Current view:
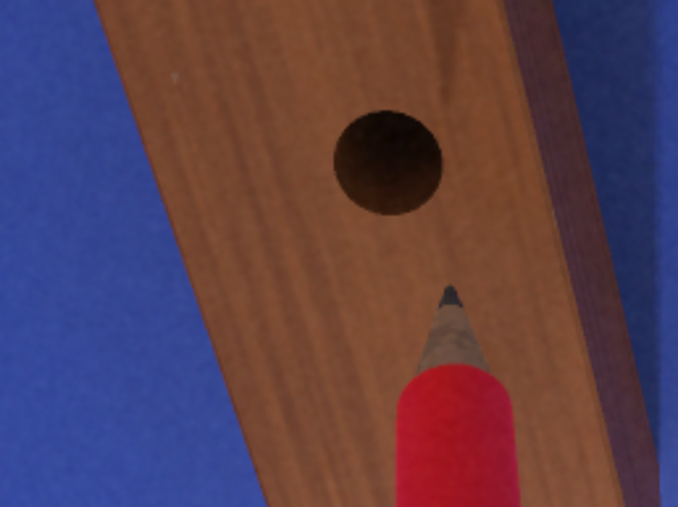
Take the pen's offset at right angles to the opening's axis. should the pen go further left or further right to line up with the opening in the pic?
further left
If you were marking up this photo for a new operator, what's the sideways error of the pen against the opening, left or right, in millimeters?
Right, 8 mm
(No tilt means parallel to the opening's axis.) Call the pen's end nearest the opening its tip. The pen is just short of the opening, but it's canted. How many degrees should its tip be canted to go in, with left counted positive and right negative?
-7°
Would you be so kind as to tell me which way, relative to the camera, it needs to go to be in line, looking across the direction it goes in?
Toward the camera
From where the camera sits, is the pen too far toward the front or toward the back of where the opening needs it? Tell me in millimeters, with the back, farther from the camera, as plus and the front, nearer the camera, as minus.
+6 mm
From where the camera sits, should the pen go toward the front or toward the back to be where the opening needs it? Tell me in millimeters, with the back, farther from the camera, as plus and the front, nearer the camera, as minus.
-6 mm
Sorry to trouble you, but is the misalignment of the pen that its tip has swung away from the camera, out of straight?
No
